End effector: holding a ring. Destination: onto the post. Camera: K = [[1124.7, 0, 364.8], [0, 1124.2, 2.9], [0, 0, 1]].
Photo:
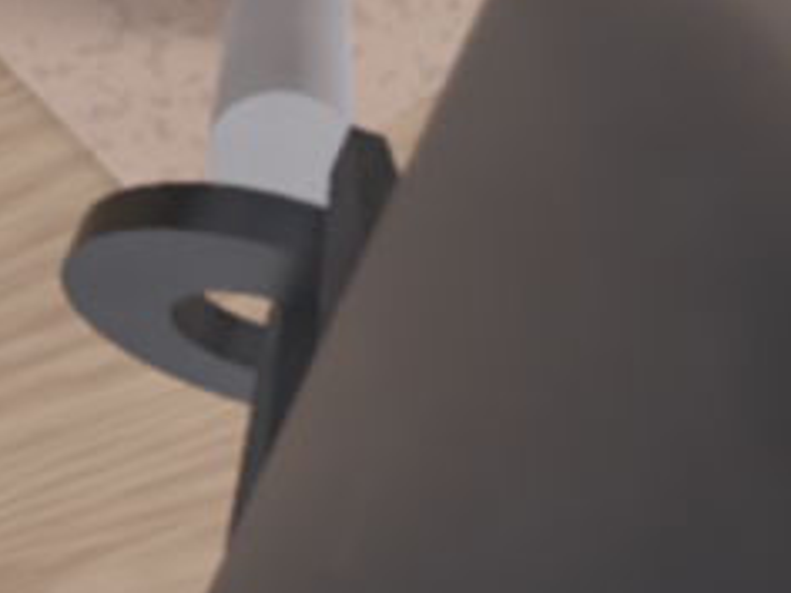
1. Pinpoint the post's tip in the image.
(281, 156)
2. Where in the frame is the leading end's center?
(275, 290)
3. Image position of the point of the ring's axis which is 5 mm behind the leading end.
(263, 330)
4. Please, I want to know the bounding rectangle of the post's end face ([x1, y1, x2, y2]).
[205, 92, 356, 217]
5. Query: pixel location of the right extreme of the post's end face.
(356, 160)
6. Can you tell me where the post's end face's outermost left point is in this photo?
(205, 152)
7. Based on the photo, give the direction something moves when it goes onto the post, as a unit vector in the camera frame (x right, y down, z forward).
[-0.03, -0.44, 0.90]
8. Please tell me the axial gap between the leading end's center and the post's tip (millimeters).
27.2
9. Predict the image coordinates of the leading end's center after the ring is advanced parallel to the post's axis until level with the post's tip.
(283, 157)
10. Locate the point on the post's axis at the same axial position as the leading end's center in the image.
(272, 289)
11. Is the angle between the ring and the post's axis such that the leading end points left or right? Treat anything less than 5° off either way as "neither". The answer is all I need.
Right
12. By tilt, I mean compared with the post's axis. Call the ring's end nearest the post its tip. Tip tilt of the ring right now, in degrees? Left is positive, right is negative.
-12°
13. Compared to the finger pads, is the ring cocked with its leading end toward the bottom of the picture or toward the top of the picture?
Up
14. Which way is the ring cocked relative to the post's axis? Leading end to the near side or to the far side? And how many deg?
26° to the near side
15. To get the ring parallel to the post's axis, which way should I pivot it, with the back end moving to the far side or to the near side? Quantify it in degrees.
26° to the near side
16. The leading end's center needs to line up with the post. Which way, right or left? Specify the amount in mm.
0.3 mm left
